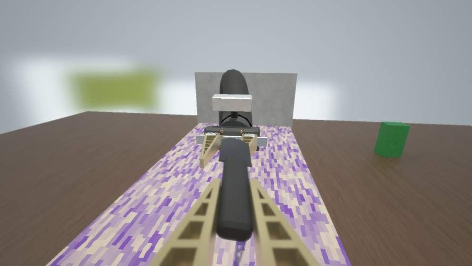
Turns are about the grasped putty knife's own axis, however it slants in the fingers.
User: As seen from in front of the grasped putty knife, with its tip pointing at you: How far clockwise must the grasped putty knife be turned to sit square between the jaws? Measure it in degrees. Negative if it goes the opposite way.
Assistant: +11.7
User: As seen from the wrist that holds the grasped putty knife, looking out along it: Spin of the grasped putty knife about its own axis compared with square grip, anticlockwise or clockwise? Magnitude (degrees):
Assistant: Clockwise, 11.7°
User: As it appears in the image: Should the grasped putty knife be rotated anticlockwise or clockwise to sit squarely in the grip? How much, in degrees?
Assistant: Anticlockwise, 11.7°
